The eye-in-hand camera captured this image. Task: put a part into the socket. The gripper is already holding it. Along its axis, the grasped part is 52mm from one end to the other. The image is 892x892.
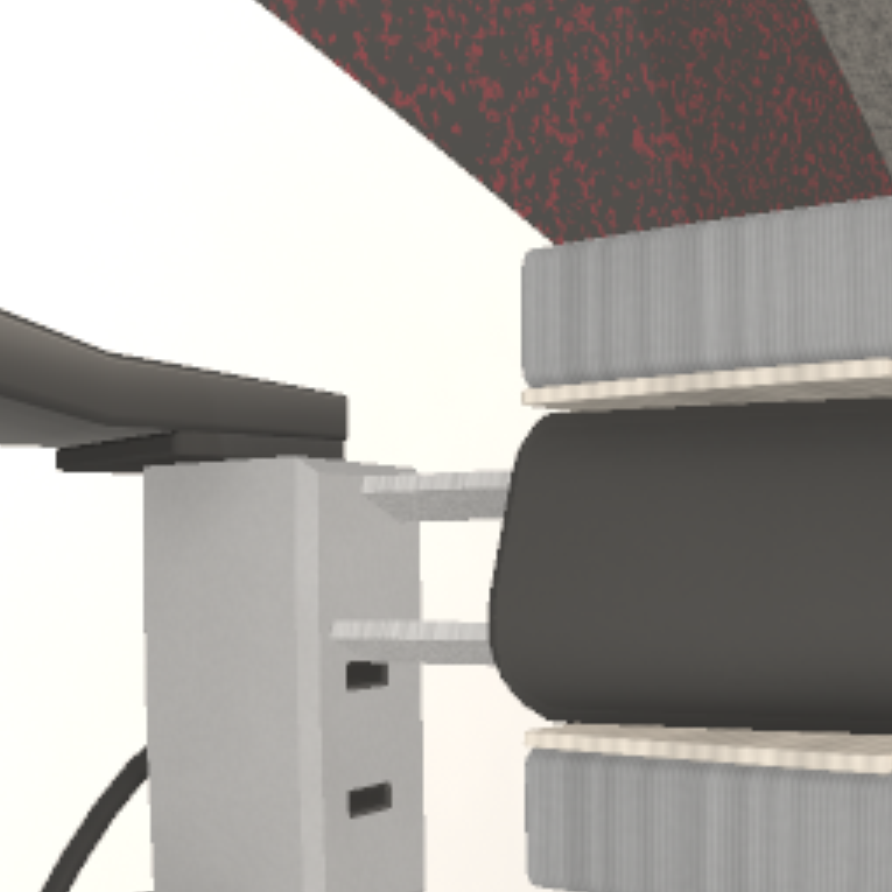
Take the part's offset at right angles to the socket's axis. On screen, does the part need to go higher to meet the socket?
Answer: No
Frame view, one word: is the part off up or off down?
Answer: up
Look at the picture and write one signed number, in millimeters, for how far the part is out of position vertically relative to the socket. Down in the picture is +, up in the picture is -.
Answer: -15 mm
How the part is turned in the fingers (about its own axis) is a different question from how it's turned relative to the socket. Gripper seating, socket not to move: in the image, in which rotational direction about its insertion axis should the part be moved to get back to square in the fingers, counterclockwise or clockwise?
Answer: Counterclockwise
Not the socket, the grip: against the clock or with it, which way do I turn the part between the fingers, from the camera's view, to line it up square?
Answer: against
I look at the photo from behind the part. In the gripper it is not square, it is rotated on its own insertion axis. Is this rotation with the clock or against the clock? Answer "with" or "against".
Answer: with
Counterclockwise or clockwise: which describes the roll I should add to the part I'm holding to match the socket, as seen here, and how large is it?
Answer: Counterclockwise, 21.4°.
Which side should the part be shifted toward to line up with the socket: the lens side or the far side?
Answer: the far side
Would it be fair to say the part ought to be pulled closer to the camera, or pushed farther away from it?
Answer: pushed
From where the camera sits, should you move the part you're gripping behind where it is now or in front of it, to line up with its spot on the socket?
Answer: Behind
